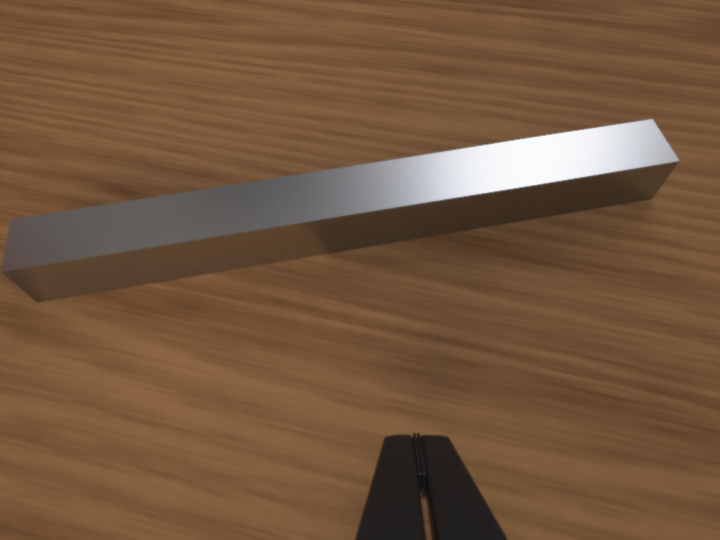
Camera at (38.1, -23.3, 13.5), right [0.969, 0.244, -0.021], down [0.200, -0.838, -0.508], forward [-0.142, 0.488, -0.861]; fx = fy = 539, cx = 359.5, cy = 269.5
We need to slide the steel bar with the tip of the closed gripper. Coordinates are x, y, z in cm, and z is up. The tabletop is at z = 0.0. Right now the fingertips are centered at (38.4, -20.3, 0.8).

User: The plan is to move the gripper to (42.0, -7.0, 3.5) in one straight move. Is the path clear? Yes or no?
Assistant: Yes

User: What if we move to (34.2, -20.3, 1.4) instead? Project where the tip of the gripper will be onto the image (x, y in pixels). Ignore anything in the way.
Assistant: (240, 392)
